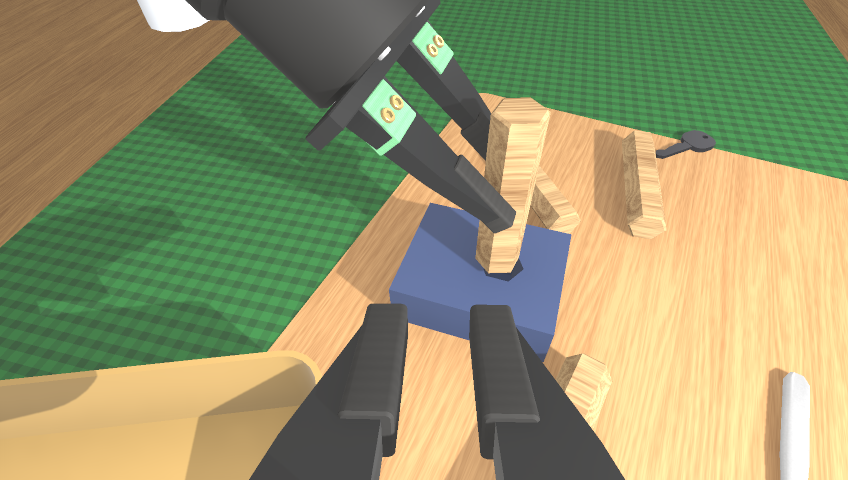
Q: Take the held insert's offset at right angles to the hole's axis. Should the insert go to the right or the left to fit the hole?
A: It should go to the right.
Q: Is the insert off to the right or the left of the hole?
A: It's off to the left.
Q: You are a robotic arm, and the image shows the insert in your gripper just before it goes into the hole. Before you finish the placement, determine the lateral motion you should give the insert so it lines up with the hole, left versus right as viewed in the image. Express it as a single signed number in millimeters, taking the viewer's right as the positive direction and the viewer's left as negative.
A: +2.6 mm
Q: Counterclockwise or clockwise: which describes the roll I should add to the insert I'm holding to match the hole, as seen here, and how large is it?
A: Clockwise, 20.1°.
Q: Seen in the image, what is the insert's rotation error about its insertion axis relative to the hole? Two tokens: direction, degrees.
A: anticlockwise 20.1
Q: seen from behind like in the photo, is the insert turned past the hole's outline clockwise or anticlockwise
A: anticlockwise
